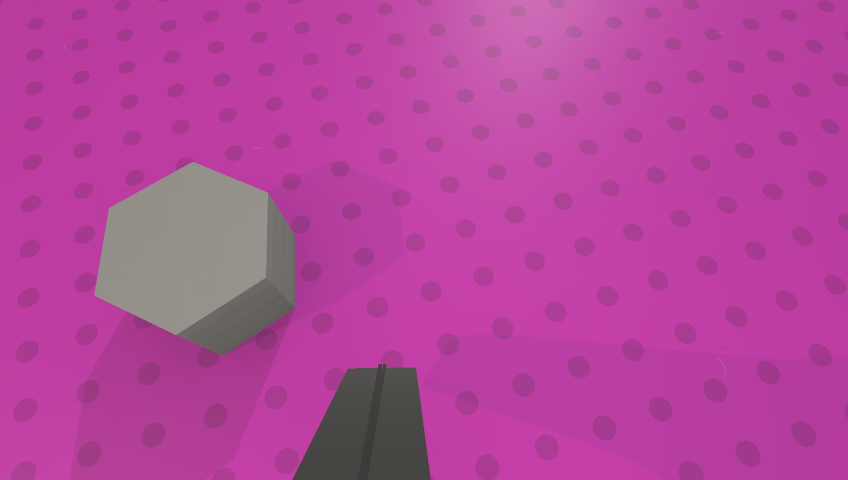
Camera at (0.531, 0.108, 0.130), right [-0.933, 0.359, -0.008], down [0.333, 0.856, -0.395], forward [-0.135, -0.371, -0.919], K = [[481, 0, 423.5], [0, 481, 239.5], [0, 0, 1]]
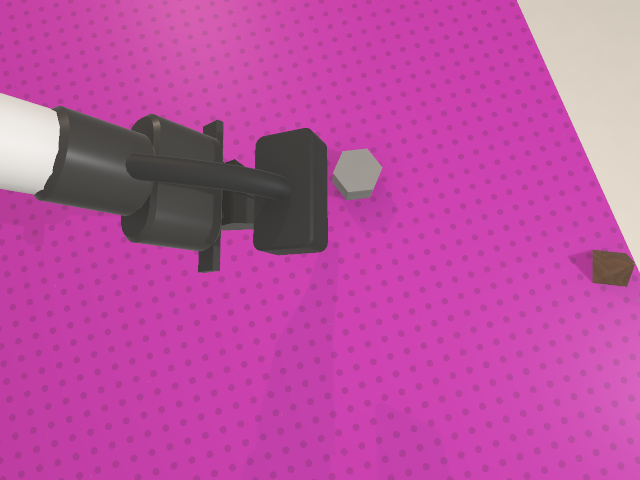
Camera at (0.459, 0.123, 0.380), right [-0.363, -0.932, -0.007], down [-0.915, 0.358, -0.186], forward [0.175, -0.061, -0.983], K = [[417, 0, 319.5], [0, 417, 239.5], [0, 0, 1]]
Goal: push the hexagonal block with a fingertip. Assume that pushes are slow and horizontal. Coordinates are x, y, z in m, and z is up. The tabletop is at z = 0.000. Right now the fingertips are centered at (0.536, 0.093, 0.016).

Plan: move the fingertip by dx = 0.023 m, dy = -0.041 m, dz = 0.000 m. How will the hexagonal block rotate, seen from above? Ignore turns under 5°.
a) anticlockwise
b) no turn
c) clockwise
a

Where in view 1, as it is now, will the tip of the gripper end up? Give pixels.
(245, 263)
